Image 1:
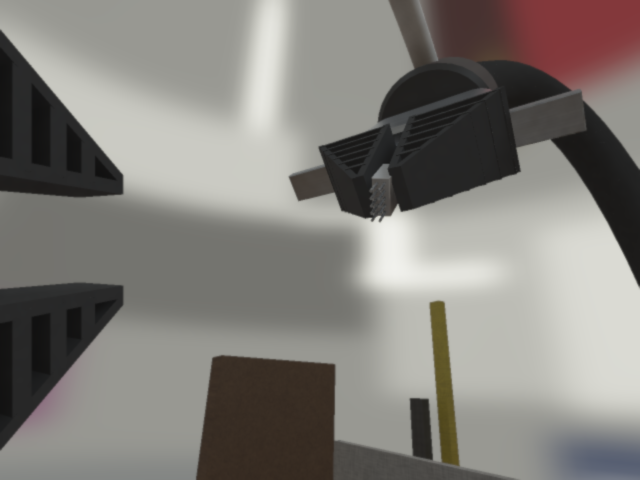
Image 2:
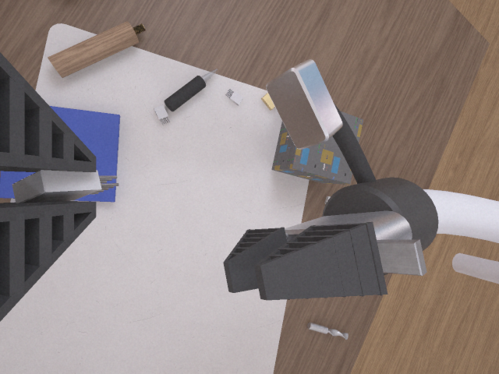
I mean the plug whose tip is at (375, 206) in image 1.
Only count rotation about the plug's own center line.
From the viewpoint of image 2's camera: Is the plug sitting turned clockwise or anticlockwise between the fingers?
anticlockwise

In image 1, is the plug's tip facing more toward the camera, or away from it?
toward

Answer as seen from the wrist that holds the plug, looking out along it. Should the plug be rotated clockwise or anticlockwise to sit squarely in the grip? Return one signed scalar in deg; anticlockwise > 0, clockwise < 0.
-15.7

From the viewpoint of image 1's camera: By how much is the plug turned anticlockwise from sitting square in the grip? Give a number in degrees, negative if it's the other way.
-15.7
